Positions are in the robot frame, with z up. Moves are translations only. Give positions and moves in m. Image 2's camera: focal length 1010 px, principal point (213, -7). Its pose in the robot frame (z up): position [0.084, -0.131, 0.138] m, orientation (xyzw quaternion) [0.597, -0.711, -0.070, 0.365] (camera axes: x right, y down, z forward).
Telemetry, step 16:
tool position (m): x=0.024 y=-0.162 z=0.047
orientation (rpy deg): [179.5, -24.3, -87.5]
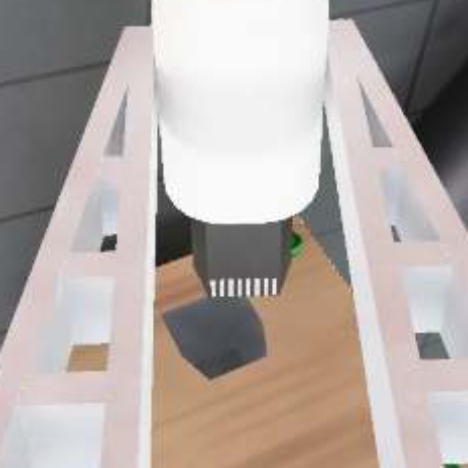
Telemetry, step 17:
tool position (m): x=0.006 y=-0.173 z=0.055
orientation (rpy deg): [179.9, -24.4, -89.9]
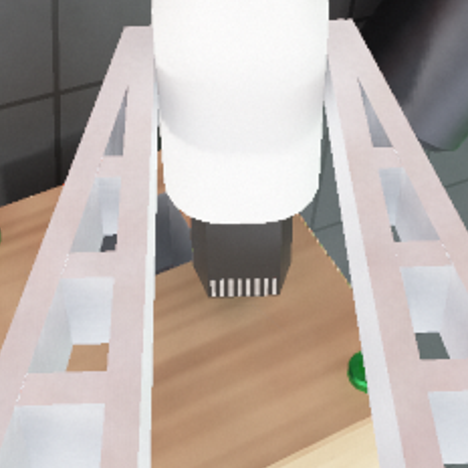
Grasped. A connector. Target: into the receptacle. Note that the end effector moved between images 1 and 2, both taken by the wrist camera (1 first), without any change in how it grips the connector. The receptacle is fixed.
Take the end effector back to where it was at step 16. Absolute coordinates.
x=0.024 y=-0.162 z=0.047

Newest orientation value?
[179.9, -24.4, -89.9]
